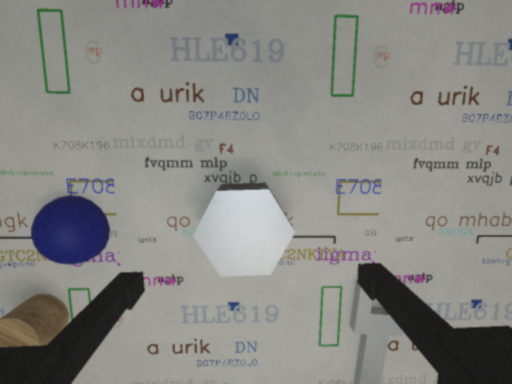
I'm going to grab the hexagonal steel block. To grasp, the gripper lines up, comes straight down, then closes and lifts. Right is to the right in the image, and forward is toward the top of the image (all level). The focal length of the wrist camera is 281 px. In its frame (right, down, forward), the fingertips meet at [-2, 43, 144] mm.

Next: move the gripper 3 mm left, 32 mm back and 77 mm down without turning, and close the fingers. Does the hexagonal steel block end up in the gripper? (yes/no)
no

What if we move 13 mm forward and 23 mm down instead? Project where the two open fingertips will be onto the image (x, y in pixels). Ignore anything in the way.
[157, 242] and [343, 235]

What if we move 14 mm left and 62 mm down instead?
[155, 240] and [305, 235]

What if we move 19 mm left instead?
[106, 281] and [320, 273]

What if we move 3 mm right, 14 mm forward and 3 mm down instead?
[151, 251] and [362, 244]

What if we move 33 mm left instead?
[79, 281] and [294, 273]

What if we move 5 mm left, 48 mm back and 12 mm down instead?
[147, 349] and [335, 341]

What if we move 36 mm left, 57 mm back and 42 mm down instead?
[119, 330] and [278, 323]
